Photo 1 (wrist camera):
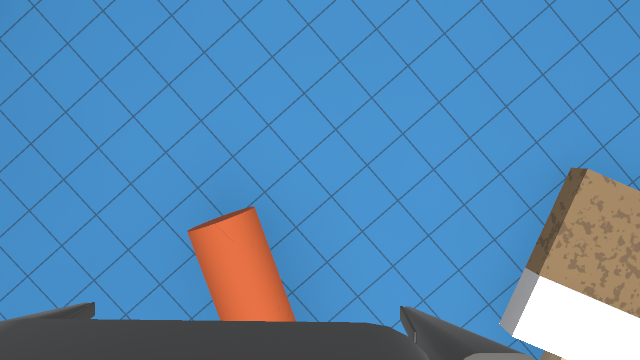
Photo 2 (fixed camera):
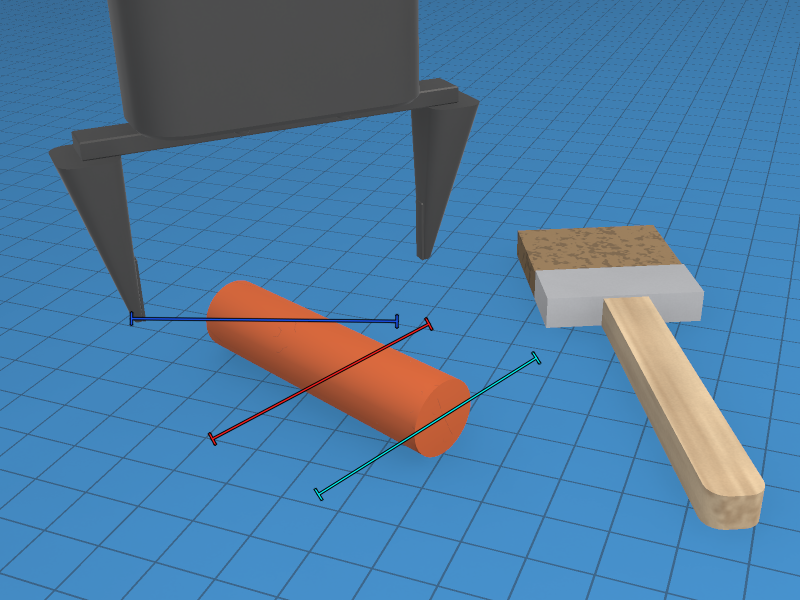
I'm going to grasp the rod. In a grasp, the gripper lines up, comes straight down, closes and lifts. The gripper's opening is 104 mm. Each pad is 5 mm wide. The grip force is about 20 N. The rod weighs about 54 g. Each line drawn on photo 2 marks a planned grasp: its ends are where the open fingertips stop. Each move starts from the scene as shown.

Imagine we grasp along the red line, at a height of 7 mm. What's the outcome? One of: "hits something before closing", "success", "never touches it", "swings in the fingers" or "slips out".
success

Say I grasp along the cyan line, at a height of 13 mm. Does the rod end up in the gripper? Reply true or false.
true
